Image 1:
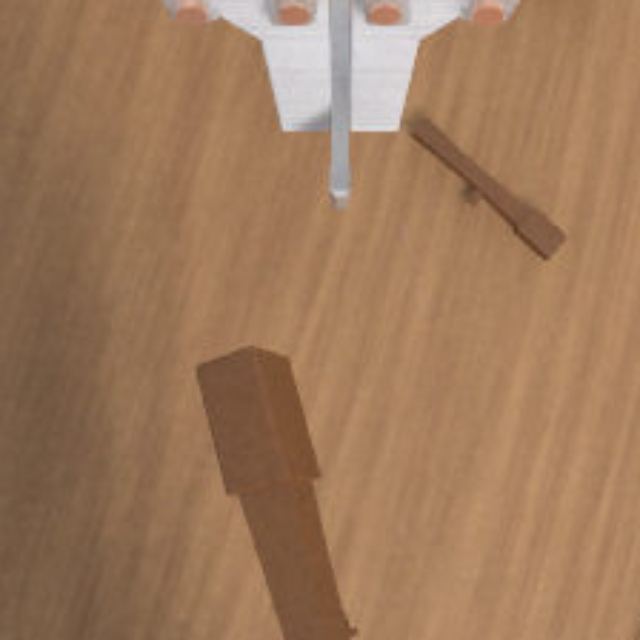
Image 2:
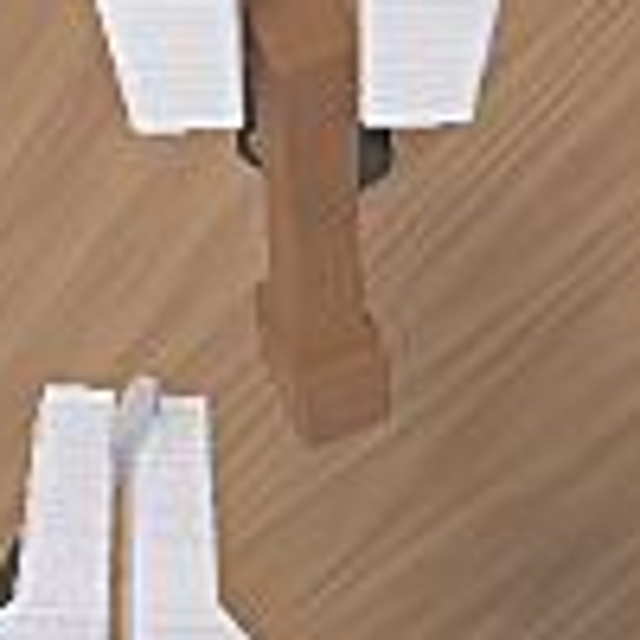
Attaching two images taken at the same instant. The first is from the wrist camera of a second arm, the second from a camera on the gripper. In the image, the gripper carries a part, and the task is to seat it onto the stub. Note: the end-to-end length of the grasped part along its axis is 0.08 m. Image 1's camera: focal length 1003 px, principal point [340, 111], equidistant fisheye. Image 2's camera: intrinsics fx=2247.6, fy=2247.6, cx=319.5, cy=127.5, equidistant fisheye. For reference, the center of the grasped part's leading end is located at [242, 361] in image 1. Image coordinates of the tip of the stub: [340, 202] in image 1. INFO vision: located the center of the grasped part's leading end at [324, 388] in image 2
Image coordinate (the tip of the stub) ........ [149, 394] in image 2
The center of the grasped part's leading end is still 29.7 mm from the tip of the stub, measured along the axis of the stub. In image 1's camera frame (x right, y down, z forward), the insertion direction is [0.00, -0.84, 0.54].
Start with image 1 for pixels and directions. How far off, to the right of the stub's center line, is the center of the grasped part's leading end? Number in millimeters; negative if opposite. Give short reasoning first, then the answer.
Leading end at [242, 361], stub at [340, 202]
Gap along the axis ≈ 29.7 mm
Pushed straight on, it lands at [250, 182]
Its miss has a component of 89.7 px to the left
Scale that way ≈ 6.2 px/mm
Offset = 89.7 / 6.2 = 14.5 mm
So: -14.5
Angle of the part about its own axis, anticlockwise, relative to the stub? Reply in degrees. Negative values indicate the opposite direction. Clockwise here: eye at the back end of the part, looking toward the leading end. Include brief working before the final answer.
Across its leading end, its midline runs from [214, 371] to [272, 350]
Matched to the stub, that would run from [210, 369] to [275, 353]
So it's rolled about 23° anticlockwise
So: 23
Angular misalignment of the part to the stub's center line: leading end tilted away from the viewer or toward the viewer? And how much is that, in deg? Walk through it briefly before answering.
If it were straight, the part would be seen about 72° from end-on
It's seen about 75° from end-on
Its back end leans 75 - 72 = 3° away from the viewer, so its leading end points toward the viewer
So: 3 degrees toward
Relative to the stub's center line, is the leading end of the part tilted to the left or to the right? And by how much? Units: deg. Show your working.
Leading end at [242, 361]
30 mm back along its center line: [295, 560]
If it were straight, that would be at [235, 565]
The difference has a component of 59.3 px to the right
At about 7.3 px/mm, that's 59.3 / 7.3 = 8.1 mm
Its back end leans asin(8.1 / 30) = 16° that way, so its leading end points to the left
So: 16 degrees left
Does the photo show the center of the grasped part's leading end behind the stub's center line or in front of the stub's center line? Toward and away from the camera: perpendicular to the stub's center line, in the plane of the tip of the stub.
in front
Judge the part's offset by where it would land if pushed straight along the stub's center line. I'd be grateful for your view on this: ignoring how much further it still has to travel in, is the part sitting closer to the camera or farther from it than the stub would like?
closer
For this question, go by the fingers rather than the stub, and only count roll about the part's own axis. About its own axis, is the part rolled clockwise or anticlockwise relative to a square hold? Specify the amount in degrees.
22 degrees anticlockwise
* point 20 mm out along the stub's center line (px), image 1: [340, 317]
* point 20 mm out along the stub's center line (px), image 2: [180, 344]
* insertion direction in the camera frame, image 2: [-0.24, 0.39, 0.89]
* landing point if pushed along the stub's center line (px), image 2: [264, 457]
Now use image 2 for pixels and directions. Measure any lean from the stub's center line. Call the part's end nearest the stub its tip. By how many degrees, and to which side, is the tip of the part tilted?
16° to the right
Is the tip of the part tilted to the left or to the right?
The tip is tilted to the right.
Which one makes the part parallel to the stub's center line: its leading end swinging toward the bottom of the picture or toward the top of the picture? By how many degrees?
4 degrees up
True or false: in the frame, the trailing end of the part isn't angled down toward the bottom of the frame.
True
